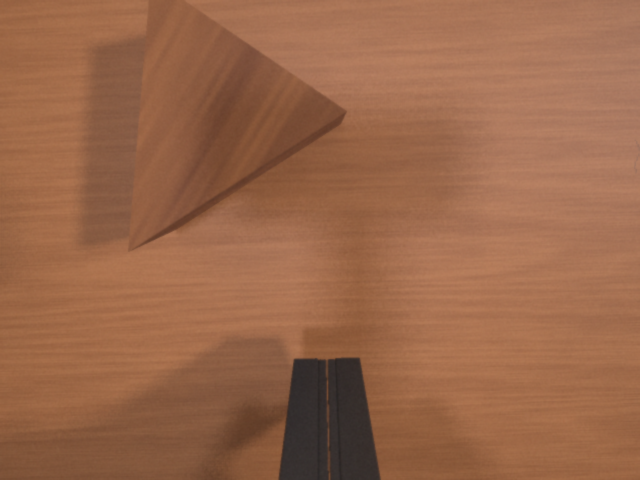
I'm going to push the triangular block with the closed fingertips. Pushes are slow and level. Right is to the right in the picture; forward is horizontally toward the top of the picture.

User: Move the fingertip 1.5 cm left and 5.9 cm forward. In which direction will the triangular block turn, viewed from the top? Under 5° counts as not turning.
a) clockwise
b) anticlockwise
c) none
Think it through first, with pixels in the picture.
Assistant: The push goes from (327, 393) to (255, 117).
In the picture, it goes mostly up.
The center of mass is at (224, 124). Projected to the push's height, it's at (220, 122).
The push's line passes right of the center of mass.
Pushing up, right of the center of mass, turns it counterclockwise.
Answer: b
